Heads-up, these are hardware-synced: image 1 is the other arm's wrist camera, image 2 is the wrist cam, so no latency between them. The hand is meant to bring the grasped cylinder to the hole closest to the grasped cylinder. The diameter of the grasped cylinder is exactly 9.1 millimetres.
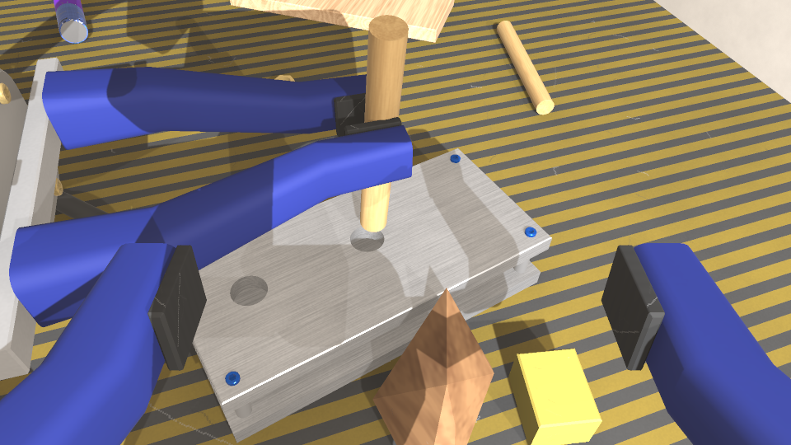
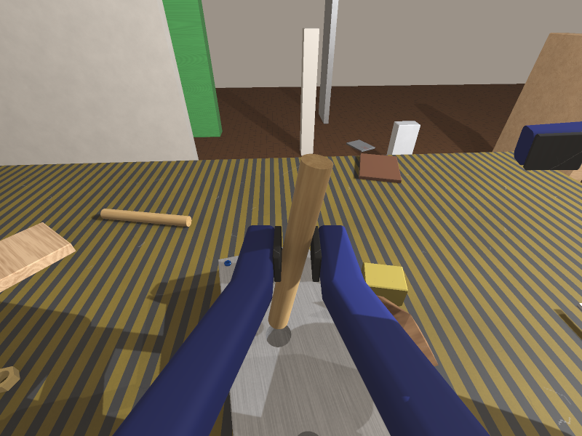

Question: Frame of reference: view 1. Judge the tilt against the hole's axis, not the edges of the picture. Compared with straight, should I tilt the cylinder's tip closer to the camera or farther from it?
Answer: Closer to the camera.
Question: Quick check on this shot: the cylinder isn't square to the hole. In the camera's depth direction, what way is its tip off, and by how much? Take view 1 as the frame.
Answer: Away from the camera, 9°
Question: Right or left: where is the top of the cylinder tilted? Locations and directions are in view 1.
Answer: right
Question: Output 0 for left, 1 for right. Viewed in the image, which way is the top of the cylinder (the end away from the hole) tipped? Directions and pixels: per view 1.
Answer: 1
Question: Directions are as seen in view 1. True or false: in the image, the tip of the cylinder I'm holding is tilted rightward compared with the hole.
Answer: False
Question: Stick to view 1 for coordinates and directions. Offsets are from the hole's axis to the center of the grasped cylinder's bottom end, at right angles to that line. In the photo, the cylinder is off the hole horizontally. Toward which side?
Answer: The right side
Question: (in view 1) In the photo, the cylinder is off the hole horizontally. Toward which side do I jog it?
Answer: The left side
